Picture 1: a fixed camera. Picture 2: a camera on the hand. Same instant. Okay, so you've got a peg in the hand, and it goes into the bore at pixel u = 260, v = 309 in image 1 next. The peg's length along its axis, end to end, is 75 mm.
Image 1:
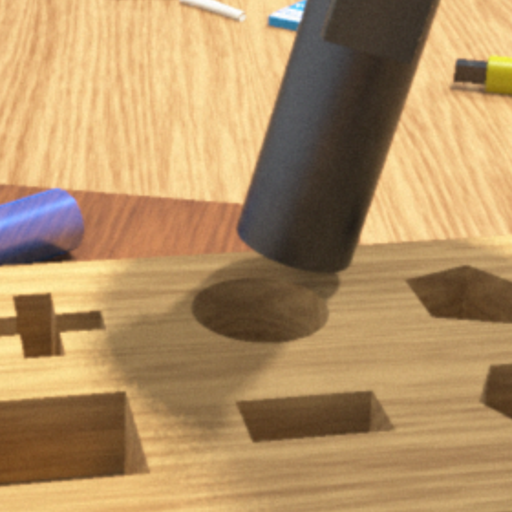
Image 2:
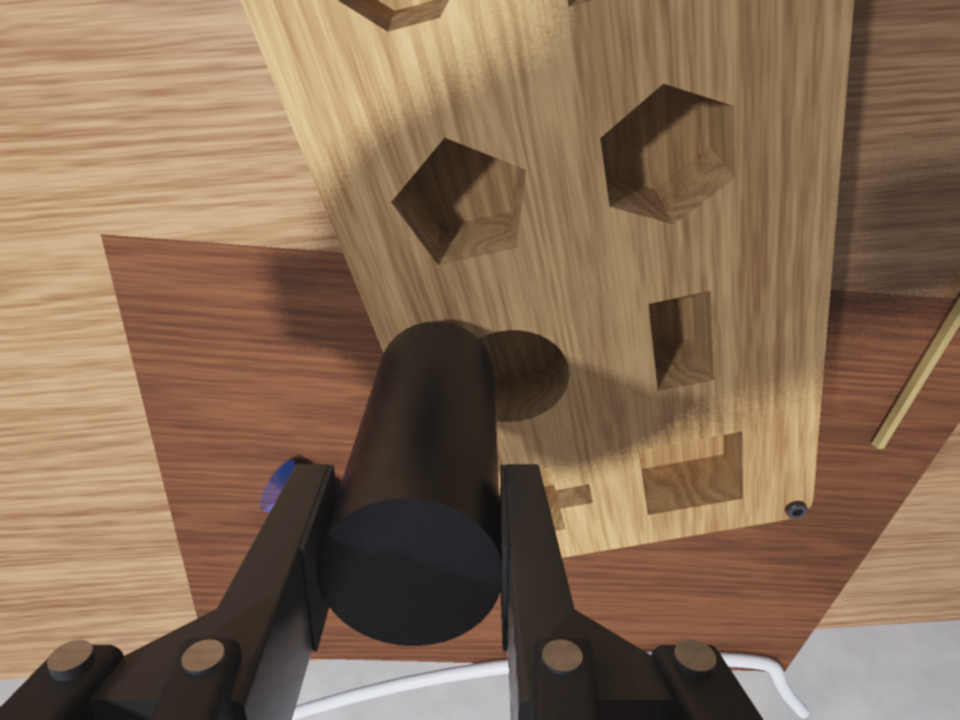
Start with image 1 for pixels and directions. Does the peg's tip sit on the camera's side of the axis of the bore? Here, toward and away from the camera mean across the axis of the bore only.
No
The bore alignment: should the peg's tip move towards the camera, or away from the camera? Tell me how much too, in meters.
0.020 m towards
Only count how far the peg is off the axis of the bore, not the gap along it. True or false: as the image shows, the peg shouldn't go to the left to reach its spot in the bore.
False
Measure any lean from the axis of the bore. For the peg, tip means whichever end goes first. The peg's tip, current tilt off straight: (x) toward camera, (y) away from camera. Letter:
x
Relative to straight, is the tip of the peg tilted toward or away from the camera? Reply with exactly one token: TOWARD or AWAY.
TOWARD
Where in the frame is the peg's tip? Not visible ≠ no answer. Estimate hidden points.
(293, 243)
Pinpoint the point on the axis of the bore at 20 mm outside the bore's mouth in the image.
(263, 231)
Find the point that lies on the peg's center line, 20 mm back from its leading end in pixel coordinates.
(317, 169)
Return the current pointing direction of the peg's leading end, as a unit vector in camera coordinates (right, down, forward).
[-0.26, 0.91, 0.33]
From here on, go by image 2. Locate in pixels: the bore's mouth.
(510, 378)
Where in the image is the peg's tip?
(436, 375)
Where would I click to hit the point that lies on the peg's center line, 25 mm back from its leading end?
(430, 422)
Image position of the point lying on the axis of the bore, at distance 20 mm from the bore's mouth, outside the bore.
(515, 429)
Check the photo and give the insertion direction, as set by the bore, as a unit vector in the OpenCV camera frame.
[-0.03, -0.61, 0.79]
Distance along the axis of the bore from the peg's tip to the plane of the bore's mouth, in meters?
0.008 m
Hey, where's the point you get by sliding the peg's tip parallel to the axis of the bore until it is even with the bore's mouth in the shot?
(437, 356)
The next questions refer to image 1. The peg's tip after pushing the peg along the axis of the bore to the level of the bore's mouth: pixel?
(292, 273)
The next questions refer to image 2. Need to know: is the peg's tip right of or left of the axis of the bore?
Left
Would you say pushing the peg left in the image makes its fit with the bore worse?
Yes
